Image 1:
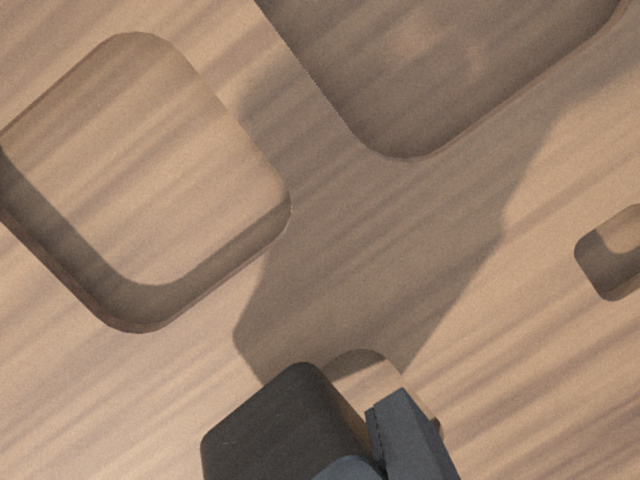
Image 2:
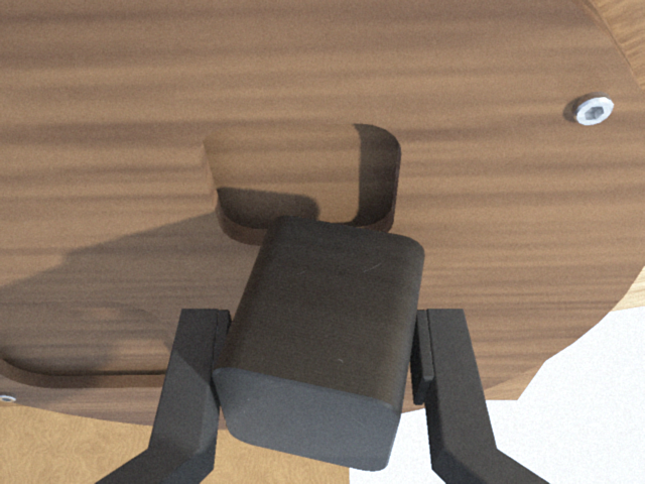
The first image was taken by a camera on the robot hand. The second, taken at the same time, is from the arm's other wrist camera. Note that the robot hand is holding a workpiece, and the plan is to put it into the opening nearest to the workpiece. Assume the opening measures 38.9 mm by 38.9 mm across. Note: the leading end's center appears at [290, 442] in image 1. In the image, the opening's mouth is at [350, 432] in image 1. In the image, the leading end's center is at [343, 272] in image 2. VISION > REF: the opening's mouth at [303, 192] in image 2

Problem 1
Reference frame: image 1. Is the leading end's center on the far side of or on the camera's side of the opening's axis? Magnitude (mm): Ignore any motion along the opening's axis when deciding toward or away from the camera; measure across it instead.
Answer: camera's side, 6.7 mm

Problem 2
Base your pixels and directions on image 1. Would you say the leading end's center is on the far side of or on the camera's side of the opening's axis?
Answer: camera's side

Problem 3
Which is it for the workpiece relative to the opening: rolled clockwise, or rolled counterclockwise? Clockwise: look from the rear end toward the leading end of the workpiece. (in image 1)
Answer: clockwise

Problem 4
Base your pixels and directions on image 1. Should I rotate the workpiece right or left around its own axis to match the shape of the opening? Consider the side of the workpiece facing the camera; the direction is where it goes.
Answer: left

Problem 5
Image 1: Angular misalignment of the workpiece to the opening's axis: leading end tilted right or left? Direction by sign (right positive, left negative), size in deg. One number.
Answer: -13.9

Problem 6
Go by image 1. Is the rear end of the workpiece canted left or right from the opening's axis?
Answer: right

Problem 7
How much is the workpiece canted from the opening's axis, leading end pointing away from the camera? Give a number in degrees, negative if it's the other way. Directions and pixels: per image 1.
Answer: 2.4

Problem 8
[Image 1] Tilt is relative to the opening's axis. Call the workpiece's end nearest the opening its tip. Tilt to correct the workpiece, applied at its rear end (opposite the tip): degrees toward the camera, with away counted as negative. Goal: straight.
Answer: -2.4°
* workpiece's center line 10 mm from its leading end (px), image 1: [300, 469]
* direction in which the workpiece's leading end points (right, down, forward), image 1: [-0.26, -0.26, 0.93]
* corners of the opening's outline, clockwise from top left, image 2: [189, 127], [405, 122], [391, 243], [225, 246]
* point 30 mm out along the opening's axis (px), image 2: [300, 323]
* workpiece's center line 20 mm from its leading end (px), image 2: [323, 353]
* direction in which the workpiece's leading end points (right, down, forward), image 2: [0.22, -0.75, 0.63]
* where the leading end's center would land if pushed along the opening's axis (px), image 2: [342, 230]
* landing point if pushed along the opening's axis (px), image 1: [291, 413]

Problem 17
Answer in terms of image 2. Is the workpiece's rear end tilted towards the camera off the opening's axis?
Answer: yes

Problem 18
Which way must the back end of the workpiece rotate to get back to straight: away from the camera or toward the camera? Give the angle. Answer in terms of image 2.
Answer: Away from the camera, 5.8°
